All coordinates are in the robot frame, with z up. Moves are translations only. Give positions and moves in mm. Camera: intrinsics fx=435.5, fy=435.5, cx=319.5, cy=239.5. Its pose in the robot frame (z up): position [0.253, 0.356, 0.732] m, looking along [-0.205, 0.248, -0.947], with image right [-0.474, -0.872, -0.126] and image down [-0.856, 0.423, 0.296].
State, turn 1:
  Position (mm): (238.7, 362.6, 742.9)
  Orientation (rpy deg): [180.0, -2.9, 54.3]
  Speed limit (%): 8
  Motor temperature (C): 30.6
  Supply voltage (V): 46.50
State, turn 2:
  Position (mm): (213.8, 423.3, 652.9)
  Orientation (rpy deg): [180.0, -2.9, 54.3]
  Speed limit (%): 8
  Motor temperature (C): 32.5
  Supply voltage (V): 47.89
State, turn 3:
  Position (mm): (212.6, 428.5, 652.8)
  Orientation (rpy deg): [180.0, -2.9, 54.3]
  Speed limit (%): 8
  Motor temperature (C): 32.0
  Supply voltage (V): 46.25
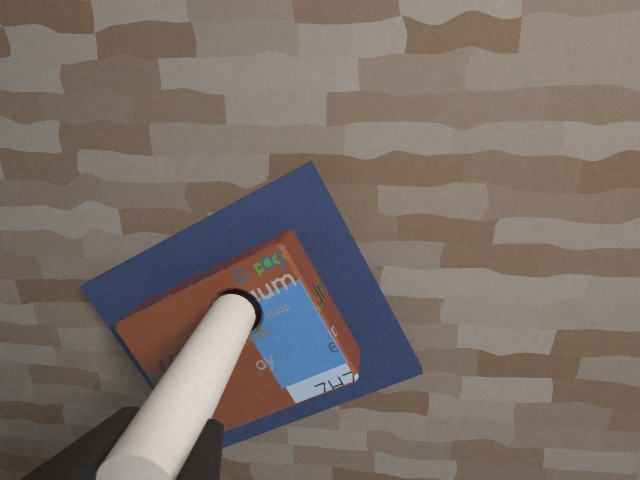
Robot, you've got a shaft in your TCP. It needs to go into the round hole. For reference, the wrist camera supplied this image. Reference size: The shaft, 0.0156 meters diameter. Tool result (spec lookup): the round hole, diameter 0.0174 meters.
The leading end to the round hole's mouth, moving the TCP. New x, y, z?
(212.4, 427.6, 652.3)
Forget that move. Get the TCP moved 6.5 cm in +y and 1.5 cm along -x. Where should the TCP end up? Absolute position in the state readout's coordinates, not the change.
(197.6, 493.5, 652.8)
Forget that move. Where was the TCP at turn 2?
(213.8, 423.3, 652.9)
